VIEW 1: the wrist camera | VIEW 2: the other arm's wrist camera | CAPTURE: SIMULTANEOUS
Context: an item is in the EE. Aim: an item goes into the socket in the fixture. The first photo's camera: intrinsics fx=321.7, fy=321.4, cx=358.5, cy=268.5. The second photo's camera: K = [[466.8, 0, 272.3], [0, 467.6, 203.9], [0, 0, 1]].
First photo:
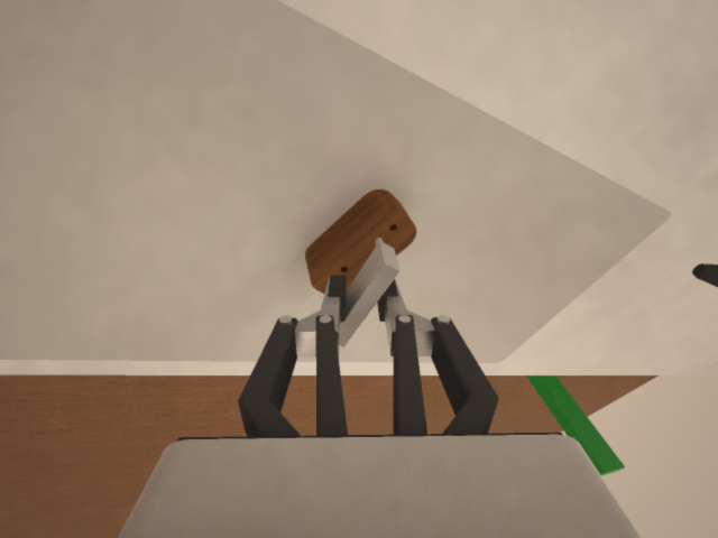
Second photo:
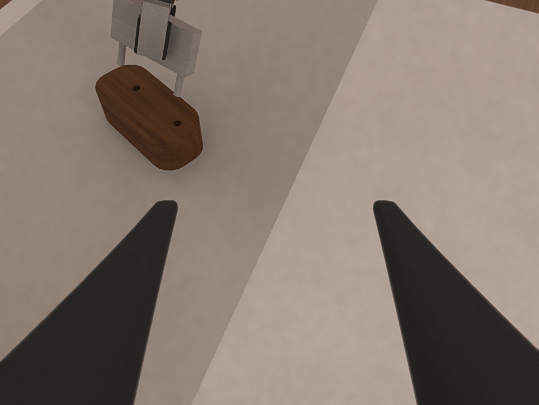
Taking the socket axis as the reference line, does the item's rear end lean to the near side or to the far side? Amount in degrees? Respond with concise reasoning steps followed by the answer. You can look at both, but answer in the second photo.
Leading end at (148, 79)
10 mm back along its center line: (150, 63)
If it were straight, that would be at (144, 65)
The difference has a component of 1.9 px to the far side
At about 1.21 px/mm, that's 1.9 / 1.21 = 1.6 mm
Its rear end leans asin(1.6 / 10) = 9° that way, so its leading end points to the near side
Answer: Far side, 9°
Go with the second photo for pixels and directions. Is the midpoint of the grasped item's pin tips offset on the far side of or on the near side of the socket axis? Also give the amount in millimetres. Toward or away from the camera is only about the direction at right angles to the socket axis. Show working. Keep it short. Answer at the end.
The second photo: leading end at (148, 79), socket at (156, 104)
The first photo: leading end at (360, 268), socket at (367, 249)
Let g be the gap along the axis, d the offset away from the second photo's camera, and s the offset to the right in the second photo
s ≈ -0.8 mm
In the second photo it looks 13.9 mm out along the axis: 0.73 g + 0.68 d = 13.9
In the first photo it looks -8.1 mm across the axis (right is positive): -1.0 d + 0.1 s = -8.1
Solving: g = 11.6 mm, d = 8.0 mm
Answer: Far side, 8.0 mm
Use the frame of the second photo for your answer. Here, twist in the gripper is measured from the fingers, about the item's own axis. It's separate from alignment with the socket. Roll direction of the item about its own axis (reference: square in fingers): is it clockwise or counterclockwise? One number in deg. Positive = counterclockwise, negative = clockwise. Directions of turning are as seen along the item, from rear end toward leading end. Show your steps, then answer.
Across its leading end, its midline runs from (117, 63) to (179, 97)
Square in the fingers, that would run from (108, 70) to (186, 89)
So it's rolled about 30° clockwise
Answer: -30
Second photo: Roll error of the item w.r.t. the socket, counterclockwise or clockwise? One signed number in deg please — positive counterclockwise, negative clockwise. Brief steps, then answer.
Across its leading end, its midline runs from (117, 63) to (179, 97)
Matched to the socket, that would run from (126, 61) to (172, 99)
So it's rolled about 16° counterclockwise
Answer: +16
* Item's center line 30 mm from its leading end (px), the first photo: (362, 298)
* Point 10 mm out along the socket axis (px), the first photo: (372, 260)
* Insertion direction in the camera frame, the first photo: [-0.26, -0.67, 0.69]
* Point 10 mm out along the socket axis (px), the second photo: (152, 91)
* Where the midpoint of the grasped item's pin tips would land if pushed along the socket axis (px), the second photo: (152, 95)
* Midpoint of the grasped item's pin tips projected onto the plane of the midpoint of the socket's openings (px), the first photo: (355, 255)
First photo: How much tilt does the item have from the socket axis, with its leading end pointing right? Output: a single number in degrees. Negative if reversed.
+8
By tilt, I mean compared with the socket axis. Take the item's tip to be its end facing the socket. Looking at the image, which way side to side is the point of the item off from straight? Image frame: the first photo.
Right
